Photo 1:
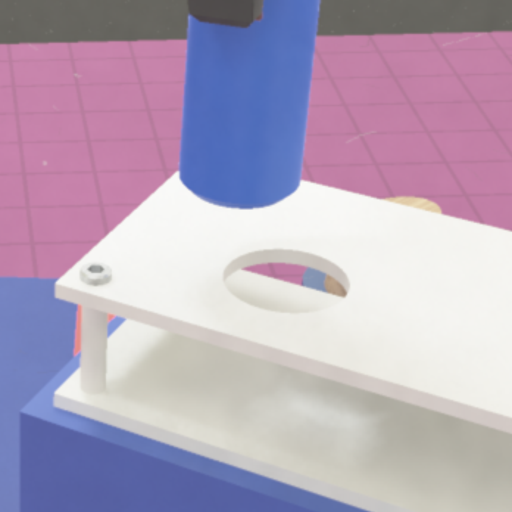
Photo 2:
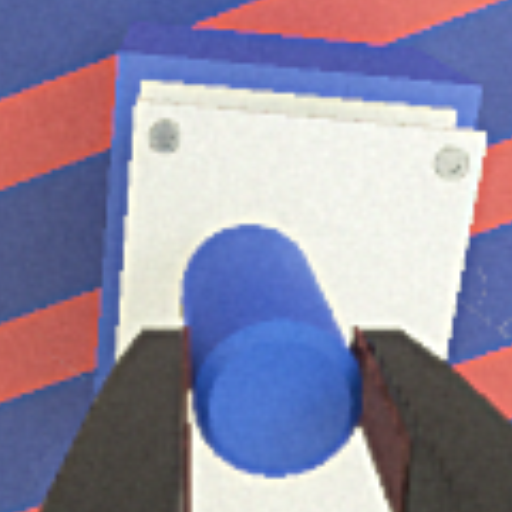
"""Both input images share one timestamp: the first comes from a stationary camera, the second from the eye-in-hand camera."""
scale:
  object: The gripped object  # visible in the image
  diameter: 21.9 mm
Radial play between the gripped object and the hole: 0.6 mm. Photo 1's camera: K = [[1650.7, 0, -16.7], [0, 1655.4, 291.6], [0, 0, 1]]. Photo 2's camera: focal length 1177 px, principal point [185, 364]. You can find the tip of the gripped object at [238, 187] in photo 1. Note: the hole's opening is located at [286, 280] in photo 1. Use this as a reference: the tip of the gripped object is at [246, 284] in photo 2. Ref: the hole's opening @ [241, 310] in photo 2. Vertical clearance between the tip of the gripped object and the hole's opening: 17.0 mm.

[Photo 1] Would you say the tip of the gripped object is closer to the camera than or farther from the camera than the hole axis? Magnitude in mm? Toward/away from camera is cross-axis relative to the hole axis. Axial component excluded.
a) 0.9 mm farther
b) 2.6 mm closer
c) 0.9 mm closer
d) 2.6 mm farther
d
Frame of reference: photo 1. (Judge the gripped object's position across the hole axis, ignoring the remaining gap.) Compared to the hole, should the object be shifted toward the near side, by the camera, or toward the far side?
Toward the near side, 2.6 mm.
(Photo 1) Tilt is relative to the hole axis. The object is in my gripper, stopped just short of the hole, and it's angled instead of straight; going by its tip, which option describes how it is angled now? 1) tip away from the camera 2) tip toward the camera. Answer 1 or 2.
2
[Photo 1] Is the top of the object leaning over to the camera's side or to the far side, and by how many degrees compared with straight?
To the far side, 2 degrees.
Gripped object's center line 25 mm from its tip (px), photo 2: [260, 335]
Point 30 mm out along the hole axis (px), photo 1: [300, 132]
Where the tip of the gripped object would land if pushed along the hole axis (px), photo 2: [242, 256]
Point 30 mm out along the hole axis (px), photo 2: [250, 370]
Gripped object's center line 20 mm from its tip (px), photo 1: [247, 84]
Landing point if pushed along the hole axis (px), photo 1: [232, 268]
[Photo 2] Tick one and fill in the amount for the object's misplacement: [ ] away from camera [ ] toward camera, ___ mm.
Toward camera, 10.2 mm
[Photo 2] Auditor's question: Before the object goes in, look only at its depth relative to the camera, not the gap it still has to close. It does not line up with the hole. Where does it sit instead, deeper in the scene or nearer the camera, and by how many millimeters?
Nearer the camera, 10.2 mm
